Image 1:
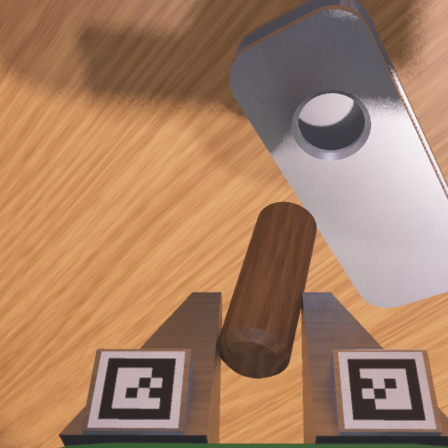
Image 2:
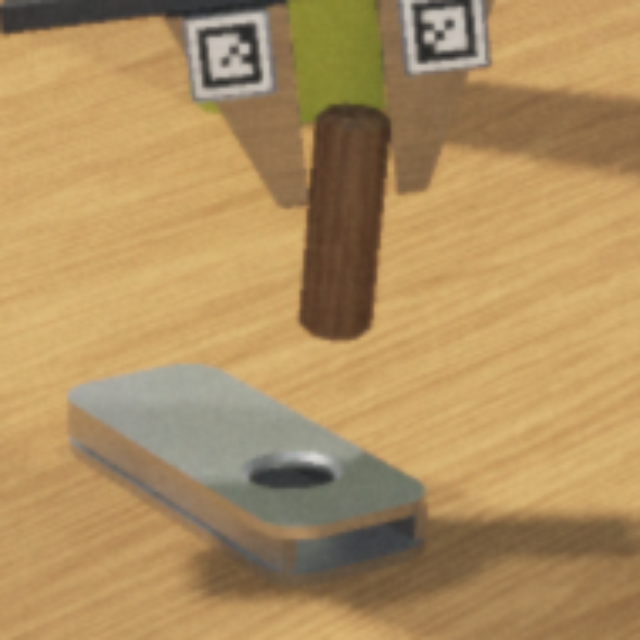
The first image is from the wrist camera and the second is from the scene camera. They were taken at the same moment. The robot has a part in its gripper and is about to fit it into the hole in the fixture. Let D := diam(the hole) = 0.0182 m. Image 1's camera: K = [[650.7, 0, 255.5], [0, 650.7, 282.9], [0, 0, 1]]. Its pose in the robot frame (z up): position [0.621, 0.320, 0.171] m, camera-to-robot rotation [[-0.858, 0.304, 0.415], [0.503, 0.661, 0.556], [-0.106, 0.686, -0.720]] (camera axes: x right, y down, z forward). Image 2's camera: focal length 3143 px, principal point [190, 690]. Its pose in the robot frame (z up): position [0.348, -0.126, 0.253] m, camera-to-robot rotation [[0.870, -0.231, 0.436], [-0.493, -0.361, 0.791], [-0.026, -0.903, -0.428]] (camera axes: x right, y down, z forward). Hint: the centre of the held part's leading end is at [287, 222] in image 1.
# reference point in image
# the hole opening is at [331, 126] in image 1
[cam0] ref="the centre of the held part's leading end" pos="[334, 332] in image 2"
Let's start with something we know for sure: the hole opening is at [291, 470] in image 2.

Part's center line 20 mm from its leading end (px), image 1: [274, 273]
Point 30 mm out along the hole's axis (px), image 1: [328, 191]
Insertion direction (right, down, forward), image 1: [0.11, -0.69, 0.72]
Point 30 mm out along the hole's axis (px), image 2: [289, 333]
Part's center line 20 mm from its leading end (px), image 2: [342, 240]
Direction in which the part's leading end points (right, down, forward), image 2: [-0.06, 0.90, 0.44]
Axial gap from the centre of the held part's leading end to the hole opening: 25 mm
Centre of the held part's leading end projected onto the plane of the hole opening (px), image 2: [335, 445]
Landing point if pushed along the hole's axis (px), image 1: [294, 167]
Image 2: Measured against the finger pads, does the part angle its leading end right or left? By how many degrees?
11° left
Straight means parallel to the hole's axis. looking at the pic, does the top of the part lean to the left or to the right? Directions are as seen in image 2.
right
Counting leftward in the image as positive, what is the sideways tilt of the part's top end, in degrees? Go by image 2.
-5°
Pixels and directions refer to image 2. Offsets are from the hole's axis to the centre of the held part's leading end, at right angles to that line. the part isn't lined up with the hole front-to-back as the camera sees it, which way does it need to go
forward, toward the camera
